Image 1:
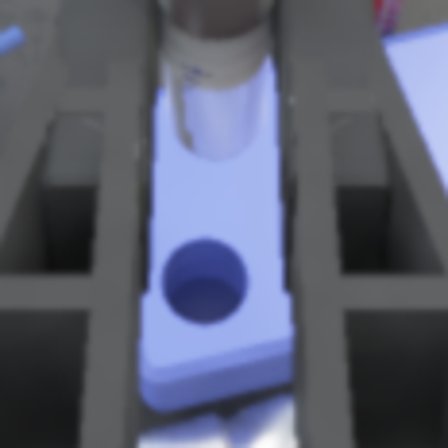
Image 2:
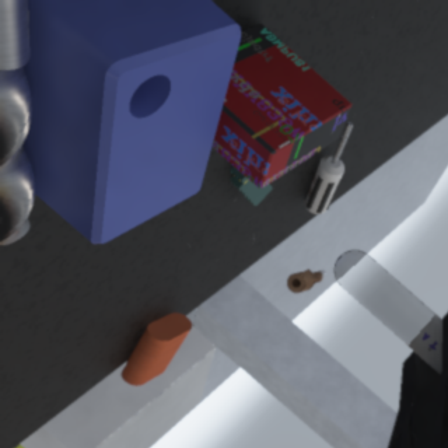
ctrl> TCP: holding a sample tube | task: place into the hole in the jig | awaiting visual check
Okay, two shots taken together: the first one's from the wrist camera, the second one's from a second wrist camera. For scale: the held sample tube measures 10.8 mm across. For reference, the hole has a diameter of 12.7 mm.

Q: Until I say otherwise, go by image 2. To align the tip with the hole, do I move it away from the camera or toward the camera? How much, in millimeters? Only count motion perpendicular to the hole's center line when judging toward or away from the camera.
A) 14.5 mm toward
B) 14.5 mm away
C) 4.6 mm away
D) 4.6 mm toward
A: D

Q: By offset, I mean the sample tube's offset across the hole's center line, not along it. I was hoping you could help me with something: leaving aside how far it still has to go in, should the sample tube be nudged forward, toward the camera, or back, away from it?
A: forward
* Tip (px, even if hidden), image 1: (216, 125)
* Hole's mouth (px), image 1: (204, 281)
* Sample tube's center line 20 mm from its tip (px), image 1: (216, 65)
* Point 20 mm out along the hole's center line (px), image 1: (203, 247)
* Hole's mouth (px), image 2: (150, 96)
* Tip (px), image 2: (339, 257)
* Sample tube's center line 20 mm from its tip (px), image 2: (399, 309)
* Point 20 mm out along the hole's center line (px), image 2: (213, 152)
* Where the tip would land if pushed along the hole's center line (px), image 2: (161, 100)
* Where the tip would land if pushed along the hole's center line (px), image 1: (216, 251)
